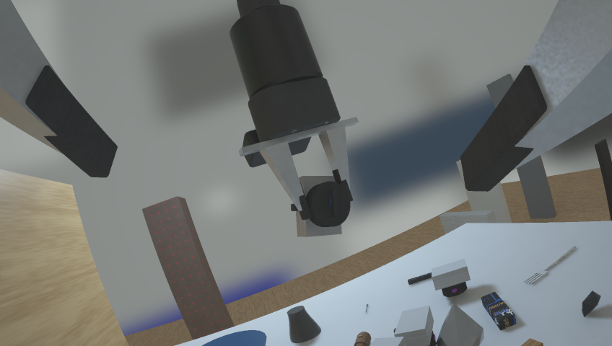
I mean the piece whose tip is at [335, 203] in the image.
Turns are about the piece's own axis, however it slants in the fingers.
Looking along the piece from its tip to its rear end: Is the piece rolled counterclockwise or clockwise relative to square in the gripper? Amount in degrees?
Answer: clockwise, 17°
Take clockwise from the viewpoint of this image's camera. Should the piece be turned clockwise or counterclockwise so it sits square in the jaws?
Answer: counterclockwise
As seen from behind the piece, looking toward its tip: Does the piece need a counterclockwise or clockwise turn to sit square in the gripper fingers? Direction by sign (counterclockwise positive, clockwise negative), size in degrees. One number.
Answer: -17
